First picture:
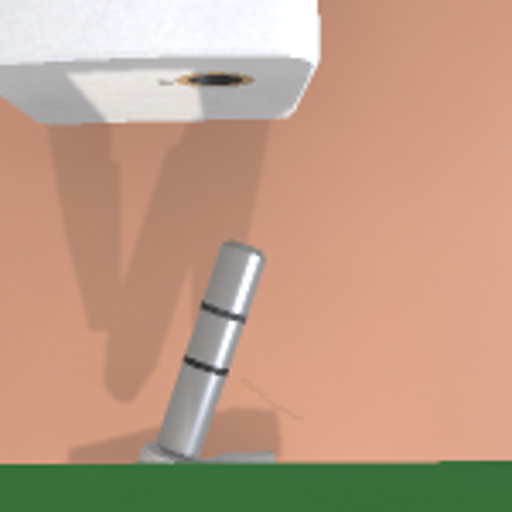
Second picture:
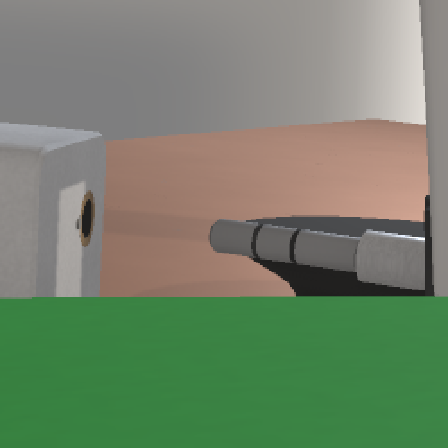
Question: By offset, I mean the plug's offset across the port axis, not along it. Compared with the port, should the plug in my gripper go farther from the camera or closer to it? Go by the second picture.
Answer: It should go closer to the camera.
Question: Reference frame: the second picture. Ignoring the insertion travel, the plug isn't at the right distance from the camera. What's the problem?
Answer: It's too far from the camera.
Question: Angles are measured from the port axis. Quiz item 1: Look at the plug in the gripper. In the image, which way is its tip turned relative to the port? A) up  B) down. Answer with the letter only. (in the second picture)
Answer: A
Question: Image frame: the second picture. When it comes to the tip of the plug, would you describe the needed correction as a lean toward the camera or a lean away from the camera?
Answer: Toward
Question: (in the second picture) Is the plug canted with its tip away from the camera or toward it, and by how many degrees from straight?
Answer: Tip away from the camera, 19°
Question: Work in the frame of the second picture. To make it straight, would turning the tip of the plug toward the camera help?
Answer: Yes
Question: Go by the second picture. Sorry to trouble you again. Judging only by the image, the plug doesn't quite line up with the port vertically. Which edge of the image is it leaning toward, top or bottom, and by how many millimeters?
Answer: Bottom, 1 mm
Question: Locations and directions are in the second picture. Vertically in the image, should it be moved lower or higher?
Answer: Higher
